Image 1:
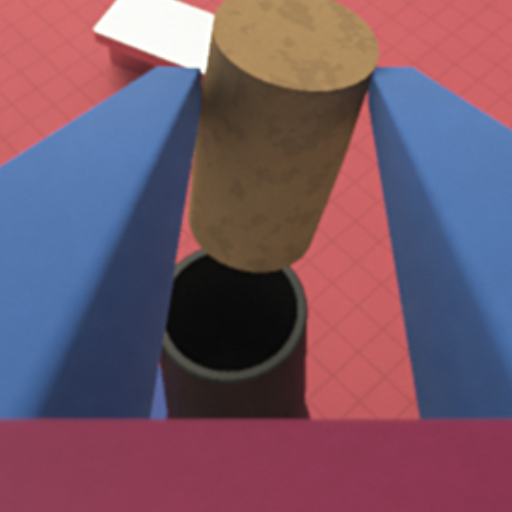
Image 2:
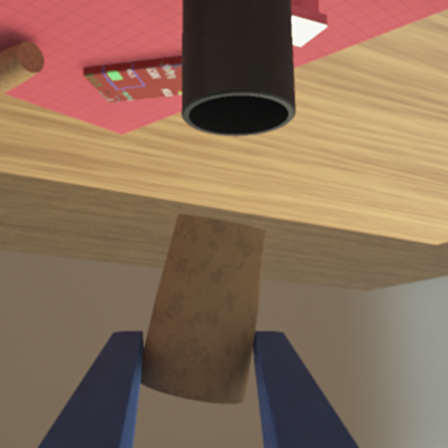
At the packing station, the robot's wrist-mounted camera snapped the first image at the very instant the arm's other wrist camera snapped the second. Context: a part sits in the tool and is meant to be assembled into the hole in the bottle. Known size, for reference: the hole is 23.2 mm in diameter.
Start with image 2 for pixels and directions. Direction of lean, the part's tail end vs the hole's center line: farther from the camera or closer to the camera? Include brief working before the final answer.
If it were straight, the part would be seen about 76° from end-on
It's seen about 87° from end-on
Its tail end leans 87 - 76 = 11° farther from the camera, so its tip points closer to the camera
Answer: Farther

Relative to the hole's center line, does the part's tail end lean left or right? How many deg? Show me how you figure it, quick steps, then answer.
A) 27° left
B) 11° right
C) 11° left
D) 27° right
Tip at x=222, y=222
30 mm back along its center line: x=196, y=357
If it were straight, that would be at x=223, y=360
The difference has a component of 27.4 px left
At about 4.65 px/mm, that's 27.4 / 4.65 = 5.9 mm
Its tail end leans asin(5.9 / 30) = 11° that way, so its tip points right
Answer: C

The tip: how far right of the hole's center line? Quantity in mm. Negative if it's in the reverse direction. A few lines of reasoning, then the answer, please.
Tip at x=222, y=222, hole at x=238, y=116
Gap along the axis ≈ 25.4 mm
Pushed straight in, it lands at x=221, y=116
Its miss has a component of 17.3 px left
Scale that way ≈ 4.32 px/mm
Offset = 17.3 / 4.32 = 4.0 mm
Answer: -4.0
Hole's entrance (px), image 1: x=230, y=308
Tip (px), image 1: x=251, y=223
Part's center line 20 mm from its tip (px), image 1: x=274, y=126
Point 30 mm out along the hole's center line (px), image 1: x=224, y=207
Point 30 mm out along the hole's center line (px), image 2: x=240, y=242
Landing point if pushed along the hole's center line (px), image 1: x=253, y=306
